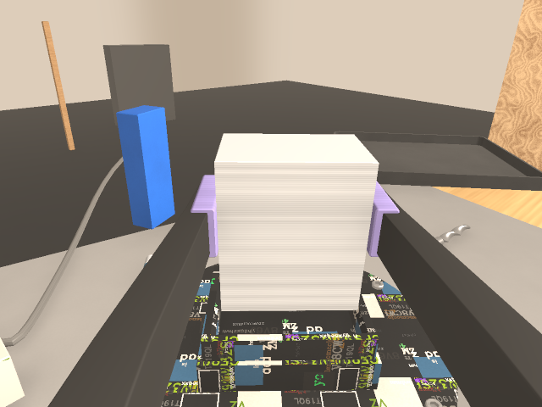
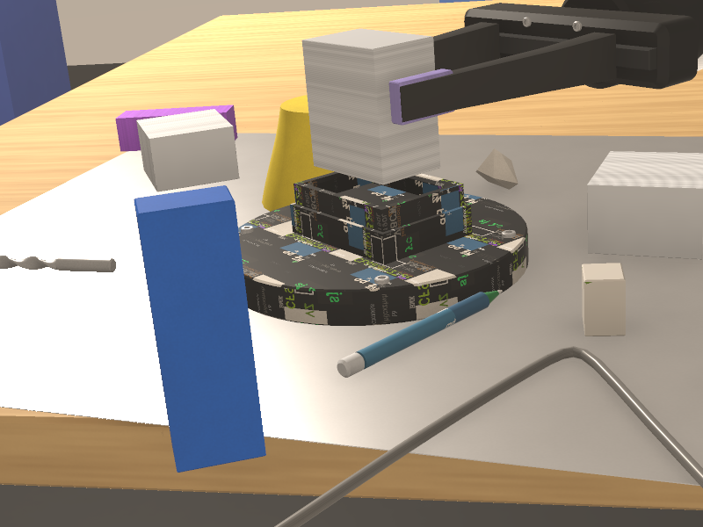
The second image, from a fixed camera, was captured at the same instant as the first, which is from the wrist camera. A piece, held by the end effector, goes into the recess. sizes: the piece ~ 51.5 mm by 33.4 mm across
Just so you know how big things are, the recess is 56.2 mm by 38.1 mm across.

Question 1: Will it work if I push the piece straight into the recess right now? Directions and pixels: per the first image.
Yes. It's lined up and straight, so slide it straight in.
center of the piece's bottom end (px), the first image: [286, 283]
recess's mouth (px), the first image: [286, 298]
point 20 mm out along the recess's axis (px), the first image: [287, 258]
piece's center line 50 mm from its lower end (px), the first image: [291, 170]
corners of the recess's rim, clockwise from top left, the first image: [223, 272], [342, 271], [362, 330], [215, 331]
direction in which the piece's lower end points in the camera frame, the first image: [-0.02, 0.91, 0.42]
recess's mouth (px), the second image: [376, 183]
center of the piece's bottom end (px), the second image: [376, 167]
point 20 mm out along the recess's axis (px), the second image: [373, 141]
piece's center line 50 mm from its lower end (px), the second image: [367, 58]
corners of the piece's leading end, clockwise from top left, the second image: [313, 166], [369, 150], [440, 168], [383, 185]
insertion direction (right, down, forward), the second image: [0.08, 0.94, 0.34]
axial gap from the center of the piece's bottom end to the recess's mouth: 7.8 mm
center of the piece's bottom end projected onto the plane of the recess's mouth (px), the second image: [377, 183]
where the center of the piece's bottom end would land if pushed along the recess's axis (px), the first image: [286, 298]
